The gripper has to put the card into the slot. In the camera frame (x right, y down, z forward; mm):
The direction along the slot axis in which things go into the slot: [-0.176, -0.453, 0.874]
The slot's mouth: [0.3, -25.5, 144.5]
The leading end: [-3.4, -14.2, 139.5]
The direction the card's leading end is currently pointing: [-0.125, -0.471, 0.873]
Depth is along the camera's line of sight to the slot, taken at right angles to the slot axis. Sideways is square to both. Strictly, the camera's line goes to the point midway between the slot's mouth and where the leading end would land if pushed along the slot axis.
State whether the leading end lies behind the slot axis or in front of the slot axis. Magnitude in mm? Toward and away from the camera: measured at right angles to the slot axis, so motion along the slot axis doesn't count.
Behind, 4.7 mm
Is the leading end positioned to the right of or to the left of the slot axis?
Left
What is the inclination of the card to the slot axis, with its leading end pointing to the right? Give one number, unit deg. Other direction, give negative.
3
